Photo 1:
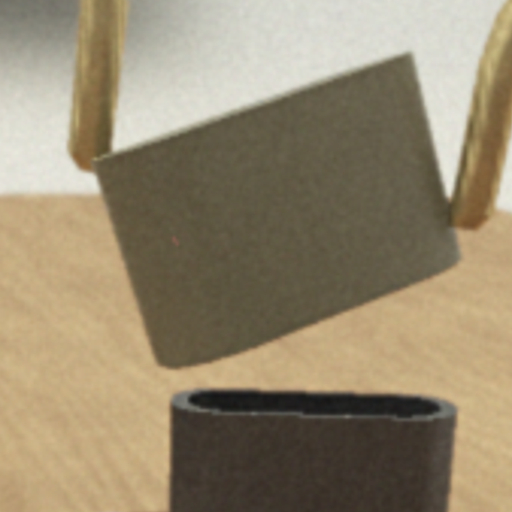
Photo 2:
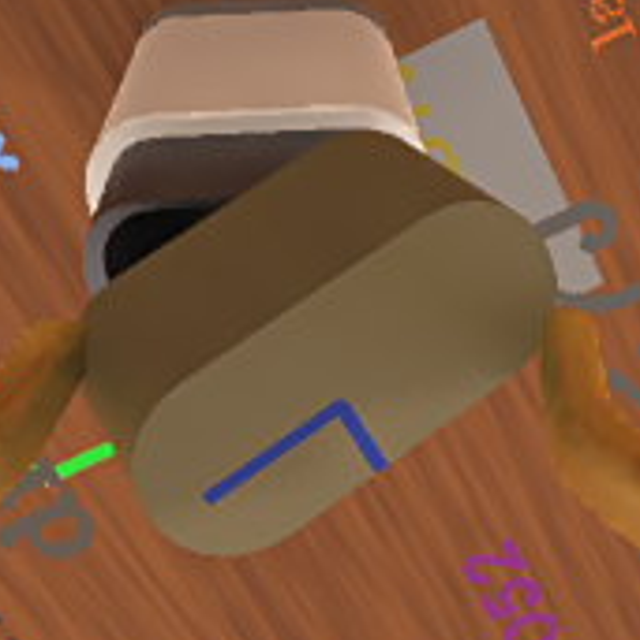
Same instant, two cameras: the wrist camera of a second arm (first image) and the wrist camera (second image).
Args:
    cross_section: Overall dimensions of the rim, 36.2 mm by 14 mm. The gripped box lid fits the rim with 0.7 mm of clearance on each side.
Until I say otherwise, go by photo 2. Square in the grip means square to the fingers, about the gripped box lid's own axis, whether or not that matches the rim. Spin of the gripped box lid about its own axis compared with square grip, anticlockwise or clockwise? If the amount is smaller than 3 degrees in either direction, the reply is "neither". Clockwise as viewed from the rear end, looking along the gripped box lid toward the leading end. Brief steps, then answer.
Across its leading end, its midline runs from [89, 399] to [429, 170]
Square in the fingers, that would run from [55, 321] to [449, 247]
So it's rolled about 26° anticlockwise
Answer: Anticlockwise
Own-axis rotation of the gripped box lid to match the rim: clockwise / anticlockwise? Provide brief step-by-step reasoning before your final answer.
Across its leading end, its midline runs from [89, 399] to [429, 170]
Matched to the rim, that would run from [55, 321] to [449, 248]
So it's rolled about 26° anticlockwise
Answer: Clockwise
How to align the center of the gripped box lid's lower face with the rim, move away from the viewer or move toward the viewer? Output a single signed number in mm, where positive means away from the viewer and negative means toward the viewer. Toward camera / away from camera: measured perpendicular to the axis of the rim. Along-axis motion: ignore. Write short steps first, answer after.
Photo 2: leading end at [264, 282], rim at [257, 258]
Photo 1: leading end at [310, 311], rim at [313, 402]
Let g be the gap along the axis, d the offset away from photo 2's camera, and s the offset to the right in photo 2
s ≈ 0.8 mm
In photo 2 it looks 2.3 mm out along the axis: 0.36 g + 0.93 d - 0.01 s = 2.3
In photo 1 it looks 11.0 mm out along the axis: 0.97 g + 0.23 d + 0.02 s = 11.0
Solving: g = 11.8 mm, d = -2.1 mm
Answer: 2.1
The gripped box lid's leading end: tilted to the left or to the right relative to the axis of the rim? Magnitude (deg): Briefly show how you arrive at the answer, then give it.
Leading end at [264, 282]
20 mm back along its center line: [335, 359]
If it were straight, that would be at [261, 368]
The difference has a component of 74.2 px to the right
At about 11.7 px/mm, that's 74.2 / 11.7 = 6.3 mm
Its rear end leans asin(6.3 / 20) = 18° that way, so its leading end points to the left
Answer: Left, 18 degrees
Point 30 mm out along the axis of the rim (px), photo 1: [326, 151]
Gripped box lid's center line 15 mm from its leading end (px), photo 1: [275, 188]
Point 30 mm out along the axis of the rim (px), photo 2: [251, 380]
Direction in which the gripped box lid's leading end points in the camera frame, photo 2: [-0.44, -0.39, 0.81]
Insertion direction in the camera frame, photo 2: [-0.13, -0.43, 0.89]
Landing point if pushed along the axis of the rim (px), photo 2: [265, 241]
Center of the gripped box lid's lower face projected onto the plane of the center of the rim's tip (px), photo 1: [305, 406]
